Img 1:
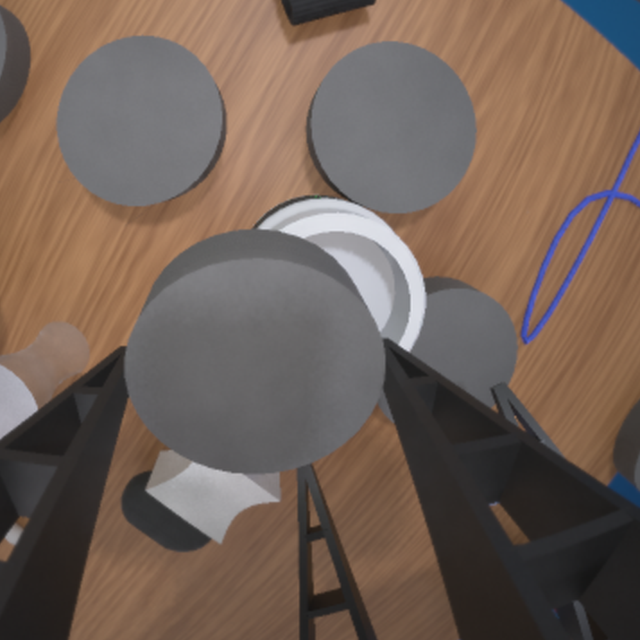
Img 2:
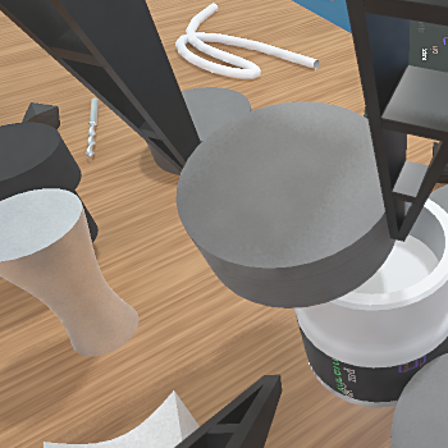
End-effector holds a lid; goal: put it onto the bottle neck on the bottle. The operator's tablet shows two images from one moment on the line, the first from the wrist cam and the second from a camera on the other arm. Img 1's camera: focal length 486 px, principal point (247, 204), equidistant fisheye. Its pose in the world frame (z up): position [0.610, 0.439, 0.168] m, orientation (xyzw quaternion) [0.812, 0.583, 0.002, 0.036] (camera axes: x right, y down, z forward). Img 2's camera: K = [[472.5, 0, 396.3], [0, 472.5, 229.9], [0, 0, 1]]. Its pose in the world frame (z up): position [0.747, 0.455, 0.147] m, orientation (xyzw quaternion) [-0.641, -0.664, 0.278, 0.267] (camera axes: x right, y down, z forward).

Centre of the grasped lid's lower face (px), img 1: (254, 336)
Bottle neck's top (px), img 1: (334, 310)
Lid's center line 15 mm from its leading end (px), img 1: (255, 368)
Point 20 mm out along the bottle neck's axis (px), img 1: (346, 334)
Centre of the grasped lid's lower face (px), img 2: (303, 221)
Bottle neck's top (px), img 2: (375, 238)
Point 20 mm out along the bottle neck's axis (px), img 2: (373, 186)
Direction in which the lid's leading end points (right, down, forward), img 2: [0.02, 0.58, 0.82]
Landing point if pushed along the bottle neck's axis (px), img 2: (305, 233)
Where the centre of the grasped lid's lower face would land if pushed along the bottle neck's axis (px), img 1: (254, 330)

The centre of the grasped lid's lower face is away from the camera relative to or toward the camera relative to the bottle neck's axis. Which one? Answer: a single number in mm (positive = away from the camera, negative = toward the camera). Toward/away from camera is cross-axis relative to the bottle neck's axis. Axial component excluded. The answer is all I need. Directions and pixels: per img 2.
5.9

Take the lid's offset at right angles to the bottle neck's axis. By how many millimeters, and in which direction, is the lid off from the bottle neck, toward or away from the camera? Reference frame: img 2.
5.9 mm away from the camera

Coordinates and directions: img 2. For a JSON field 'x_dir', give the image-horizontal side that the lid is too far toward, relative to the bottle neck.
left

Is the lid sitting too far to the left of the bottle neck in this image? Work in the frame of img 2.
Yes

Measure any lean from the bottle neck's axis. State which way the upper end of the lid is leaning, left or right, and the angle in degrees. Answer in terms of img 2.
Left, 3 degrees

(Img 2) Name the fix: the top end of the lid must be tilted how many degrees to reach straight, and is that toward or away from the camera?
10 degrees away from the camera

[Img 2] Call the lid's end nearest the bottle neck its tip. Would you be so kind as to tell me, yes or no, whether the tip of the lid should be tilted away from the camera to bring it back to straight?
No
